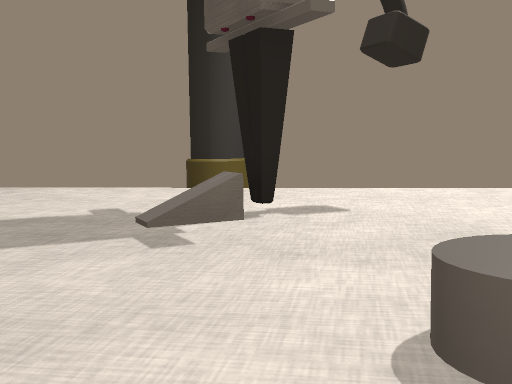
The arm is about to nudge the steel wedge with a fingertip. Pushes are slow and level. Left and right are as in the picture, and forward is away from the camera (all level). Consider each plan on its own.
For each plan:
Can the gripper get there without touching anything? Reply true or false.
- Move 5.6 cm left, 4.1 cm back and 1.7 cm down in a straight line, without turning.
false
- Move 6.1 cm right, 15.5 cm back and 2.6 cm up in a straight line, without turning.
true
